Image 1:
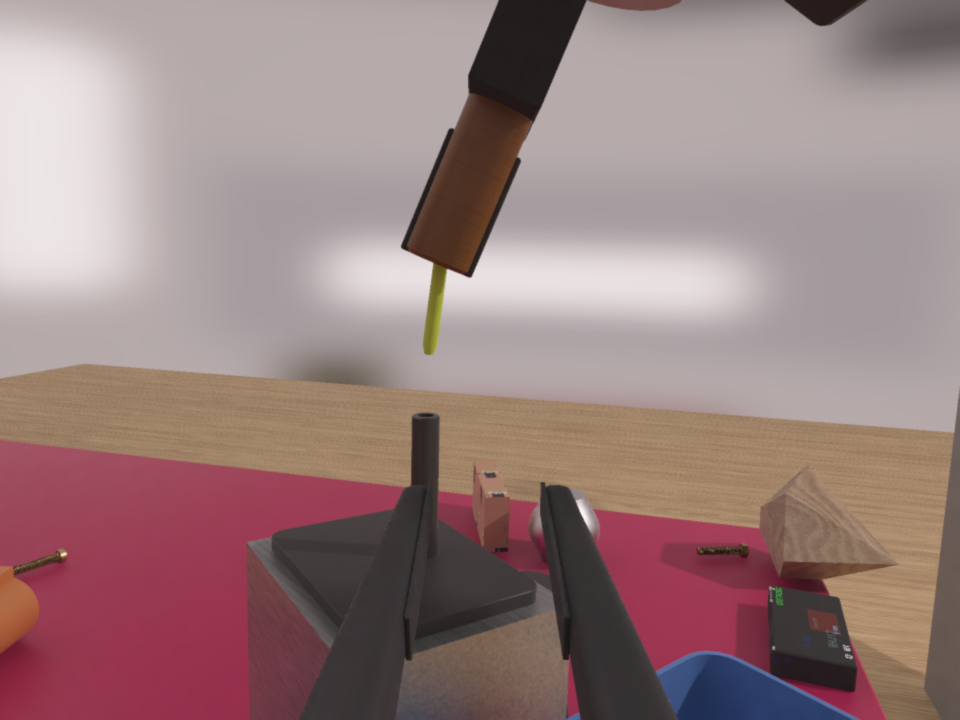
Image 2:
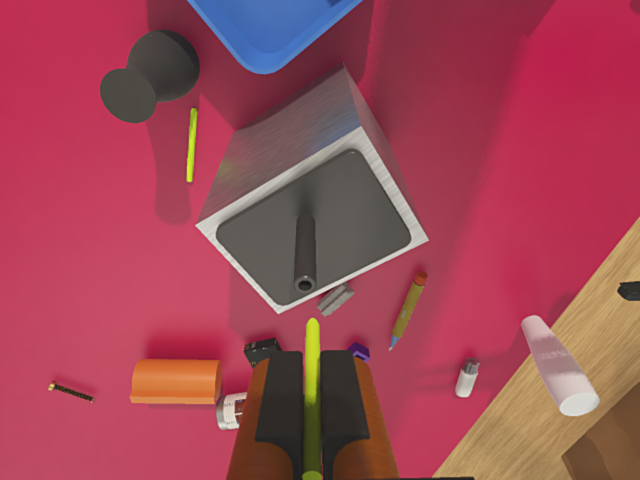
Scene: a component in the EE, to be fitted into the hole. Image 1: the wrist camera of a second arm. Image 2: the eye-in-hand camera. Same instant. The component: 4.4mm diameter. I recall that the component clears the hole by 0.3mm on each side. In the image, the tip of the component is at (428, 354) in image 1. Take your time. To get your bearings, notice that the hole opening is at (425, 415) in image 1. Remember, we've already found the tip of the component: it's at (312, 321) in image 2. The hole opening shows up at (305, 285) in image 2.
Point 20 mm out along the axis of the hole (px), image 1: (426, 350)
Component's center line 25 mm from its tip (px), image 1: (439, 271)
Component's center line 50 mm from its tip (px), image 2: (312, 456)
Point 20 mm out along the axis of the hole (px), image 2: (304, 324)
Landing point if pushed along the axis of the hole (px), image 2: (312, 284)
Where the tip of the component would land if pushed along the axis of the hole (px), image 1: (427, 417)
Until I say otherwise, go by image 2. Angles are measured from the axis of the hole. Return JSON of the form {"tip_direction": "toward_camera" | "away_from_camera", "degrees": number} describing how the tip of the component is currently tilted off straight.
{"tip_direction": "away_from_camera", "degrees": 6}
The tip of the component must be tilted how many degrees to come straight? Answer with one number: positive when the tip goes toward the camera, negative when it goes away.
+6°
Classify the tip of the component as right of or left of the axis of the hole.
Right
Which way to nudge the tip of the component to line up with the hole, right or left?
Left
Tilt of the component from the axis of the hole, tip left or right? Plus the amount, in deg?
Right, 1 degree
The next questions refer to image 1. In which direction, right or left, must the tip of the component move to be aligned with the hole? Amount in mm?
Left, 0.5 mm
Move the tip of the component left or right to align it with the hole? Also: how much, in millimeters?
Left, 0.5 mm
